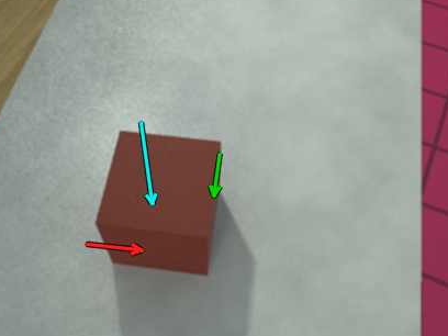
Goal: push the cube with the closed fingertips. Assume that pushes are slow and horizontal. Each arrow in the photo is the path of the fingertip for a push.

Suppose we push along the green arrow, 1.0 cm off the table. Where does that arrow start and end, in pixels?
From (219, 154) to (213, 195)

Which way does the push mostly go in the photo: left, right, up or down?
down

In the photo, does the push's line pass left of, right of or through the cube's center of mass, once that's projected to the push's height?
Right of it

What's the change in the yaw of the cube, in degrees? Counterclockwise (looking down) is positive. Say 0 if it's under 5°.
-16
